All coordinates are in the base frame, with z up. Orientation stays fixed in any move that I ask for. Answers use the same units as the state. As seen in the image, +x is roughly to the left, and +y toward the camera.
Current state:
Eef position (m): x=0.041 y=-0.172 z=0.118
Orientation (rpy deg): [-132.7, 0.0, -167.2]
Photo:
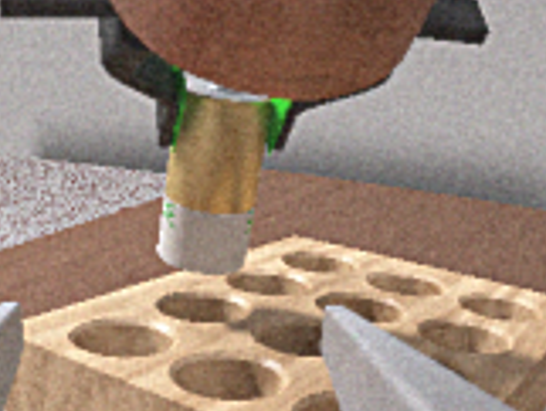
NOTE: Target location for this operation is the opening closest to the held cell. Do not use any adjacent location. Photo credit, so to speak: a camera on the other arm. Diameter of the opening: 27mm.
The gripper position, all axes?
x=0.041 y=-0.172 z=0.118
